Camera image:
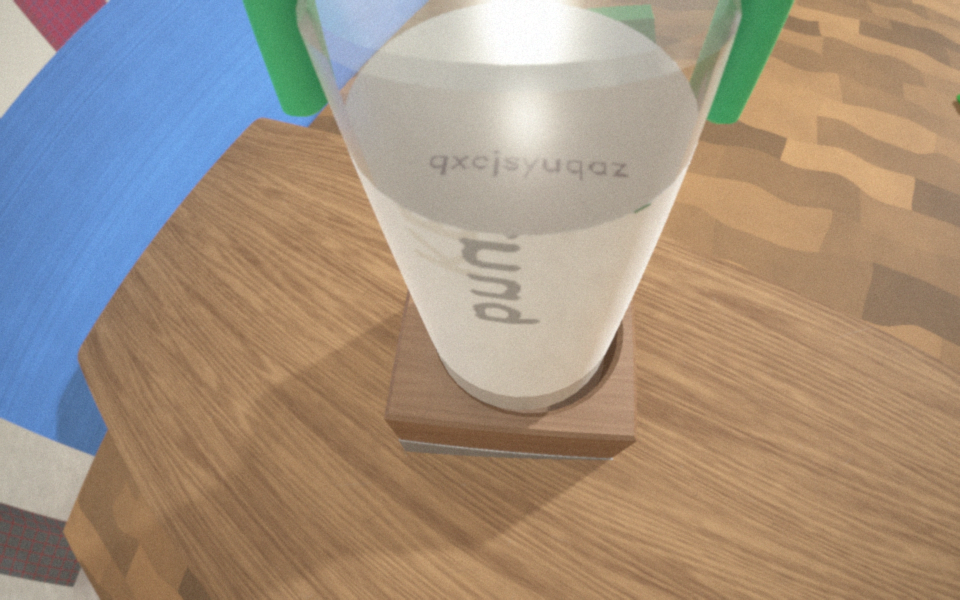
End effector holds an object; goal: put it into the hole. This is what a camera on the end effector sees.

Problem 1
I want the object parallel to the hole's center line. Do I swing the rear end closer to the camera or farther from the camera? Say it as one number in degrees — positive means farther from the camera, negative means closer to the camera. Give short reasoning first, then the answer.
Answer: If it were straight, the object would be seen about 25° from end-on
It's seen about 23° from end-on
Its rear end leans 25 - 23 = 2° closer to the camera, so its leading end points farther from the camera
Answer: +2

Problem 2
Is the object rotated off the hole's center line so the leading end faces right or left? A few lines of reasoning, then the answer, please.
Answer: Leading end at [521, 326]
50 mm back along its center line: [522, 257]
If it were straight, that would be at [535, 251]
The difference has a component of 11.5 px left
At about 3.56 px/mm, that's 11.5 / 3.56 = 3.2 mm
Its rear end leans asin(3.2 / 50) = 4° that way, so its leading end points right
Answer: right

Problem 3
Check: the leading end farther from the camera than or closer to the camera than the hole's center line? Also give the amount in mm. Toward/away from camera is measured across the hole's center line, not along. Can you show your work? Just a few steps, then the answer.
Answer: Leading end at [521, 326], hole at [529, 322]
Gap along the axis ≈ 8.1 mm
Pushed straight in, it lands at [520, 334]
Its miss has a component of 14.1 px closer to the camera
Scale that way ≈ 2.32 px/mm
Offset = 14.1 / 2.32 = 6.1 mm
Answer: 6.1 mm closer

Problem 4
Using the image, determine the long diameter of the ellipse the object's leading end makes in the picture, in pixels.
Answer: 161

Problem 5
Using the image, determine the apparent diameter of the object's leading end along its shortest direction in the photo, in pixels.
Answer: 148

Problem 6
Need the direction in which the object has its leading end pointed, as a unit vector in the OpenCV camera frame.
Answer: [0.08, 0.43, 0.90]
